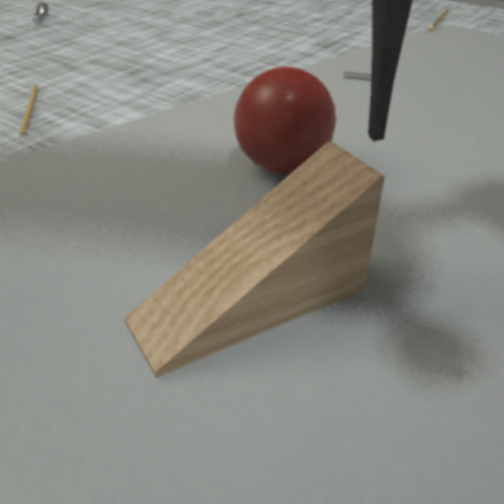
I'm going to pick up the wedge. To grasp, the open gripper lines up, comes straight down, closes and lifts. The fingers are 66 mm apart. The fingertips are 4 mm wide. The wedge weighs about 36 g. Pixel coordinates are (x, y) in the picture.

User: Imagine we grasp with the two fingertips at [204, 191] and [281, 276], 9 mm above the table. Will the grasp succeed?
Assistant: No.
